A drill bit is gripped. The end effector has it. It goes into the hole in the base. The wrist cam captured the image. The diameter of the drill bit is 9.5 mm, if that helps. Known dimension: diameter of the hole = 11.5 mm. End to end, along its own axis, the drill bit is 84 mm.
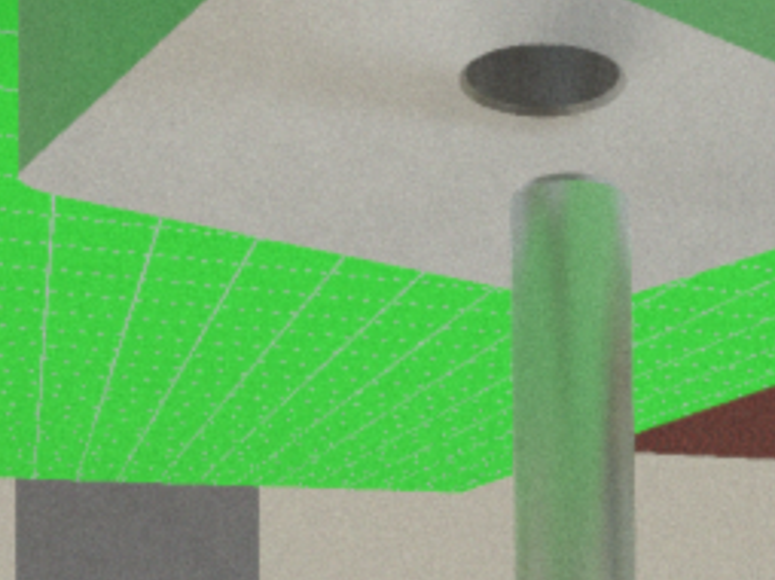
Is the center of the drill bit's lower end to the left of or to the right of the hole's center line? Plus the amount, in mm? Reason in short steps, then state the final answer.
Leading end at [569, 190], hole at [543, 82]
Gap along the axis ≈ 6.2 mm
Pushed straight in, it lands at [568, 112]
Its miss has a component of 25.1 px to the right
Scale that way ≈ 12.99 px/mm
Offset = 25.1 / 12.99 = 1.9 mm
So: right, 1.9 mm
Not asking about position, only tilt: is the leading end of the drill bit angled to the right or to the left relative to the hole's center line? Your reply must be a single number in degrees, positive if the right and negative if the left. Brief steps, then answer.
Leading end at [569, 190]
20 mm back along its center line: [573, 442]
If it were straight, that would be at [573, 442]
The difference has a component of 0.0 px to the left
At about 12.78 px/mm, that's 0.0 / 12.78 = 0.0 mm
Its back end leans asin(0.0 / 20) = 0° that way
So: 0
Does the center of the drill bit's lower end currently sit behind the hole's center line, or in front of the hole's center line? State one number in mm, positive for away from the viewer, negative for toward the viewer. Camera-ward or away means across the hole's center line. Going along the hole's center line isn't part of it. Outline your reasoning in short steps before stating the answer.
Leading end at [569, 190], hole at [543, 82]
Gap along the axis ≈ 6.2 mm
Pushed straight in, it lands at [568, 112]
Its miss has a component of 29.5 px away from the viewer
Scale that way ≈ 5.51 px/mm
Offset = 29.5 / 5.51 = 5.4 mm
So: 5.4
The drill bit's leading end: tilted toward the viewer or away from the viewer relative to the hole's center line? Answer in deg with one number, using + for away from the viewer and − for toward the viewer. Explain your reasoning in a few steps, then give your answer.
If it were straight, the drill bit would be seen about 70° from end-on
It's seen about 70° from end-on
Its back end leans 70 - 70 = 0°
So: 0
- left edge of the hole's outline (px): [466, 83]
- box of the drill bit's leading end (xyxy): [521, 172, 617, 206]
